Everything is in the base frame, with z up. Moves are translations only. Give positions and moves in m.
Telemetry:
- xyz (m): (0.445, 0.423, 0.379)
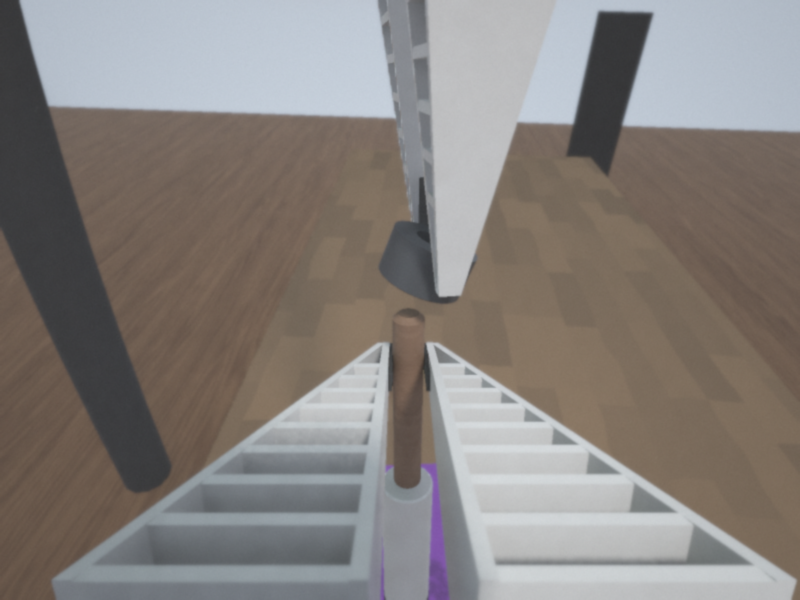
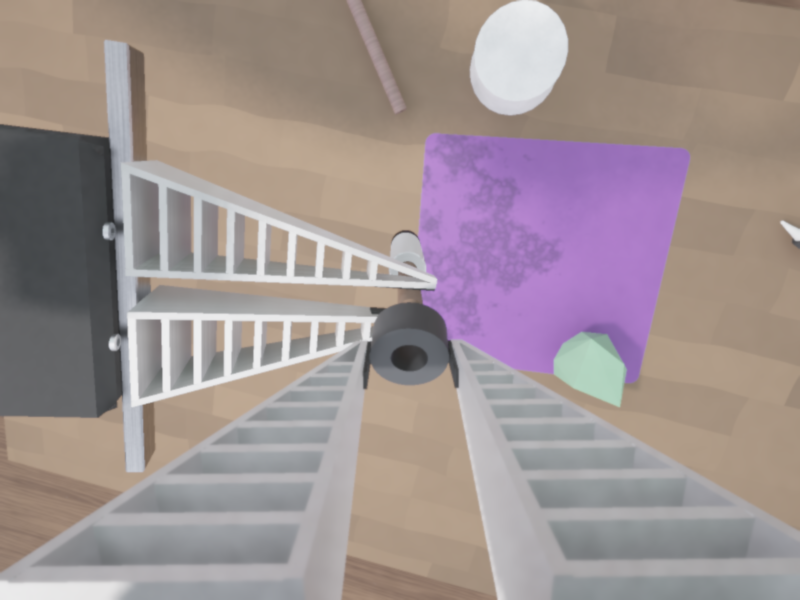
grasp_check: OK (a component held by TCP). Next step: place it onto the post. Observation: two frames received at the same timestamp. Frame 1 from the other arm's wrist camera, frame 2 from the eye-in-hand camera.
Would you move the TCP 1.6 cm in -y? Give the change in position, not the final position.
(0.000, -0.016, 0.000)
